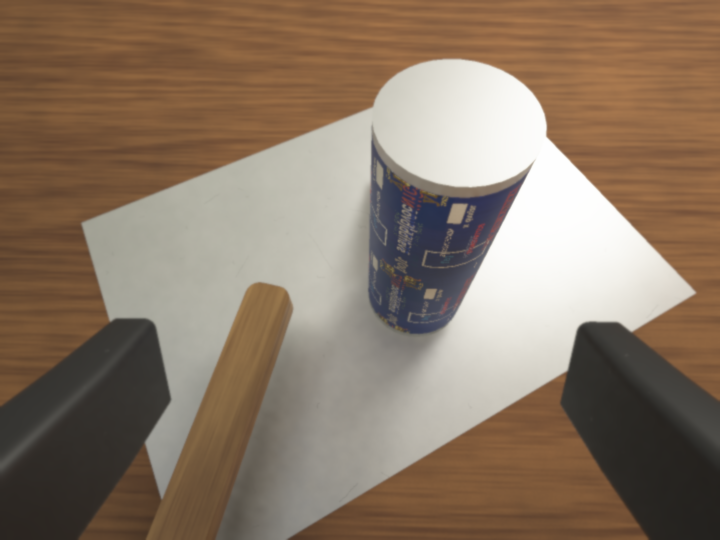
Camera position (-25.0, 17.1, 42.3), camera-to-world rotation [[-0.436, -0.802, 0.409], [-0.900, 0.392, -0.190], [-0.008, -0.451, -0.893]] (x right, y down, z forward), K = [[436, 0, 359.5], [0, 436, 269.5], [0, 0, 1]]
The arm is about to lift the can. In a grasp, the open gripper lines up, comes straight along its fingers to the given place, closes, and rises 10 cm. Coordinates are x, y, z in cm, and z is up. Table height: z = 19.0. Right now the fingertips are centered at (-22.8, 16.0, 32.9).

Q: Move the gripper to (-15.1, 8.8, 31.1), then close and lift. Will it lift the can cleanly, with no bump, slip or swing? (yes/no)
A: yes
